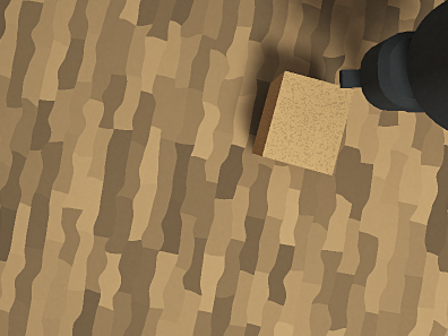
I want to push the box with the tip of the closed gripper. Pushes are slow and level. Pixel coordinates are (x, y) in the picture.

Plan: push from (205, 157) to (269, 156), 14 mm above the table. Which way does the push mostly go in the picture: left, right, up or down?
right

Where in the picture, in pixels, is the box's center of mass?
(298, 124)

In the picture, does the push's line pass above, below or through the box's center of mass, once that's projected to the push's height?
Below it

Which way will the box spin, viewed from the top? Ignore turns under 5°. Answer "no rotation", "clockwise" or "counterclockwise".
counterclockwise
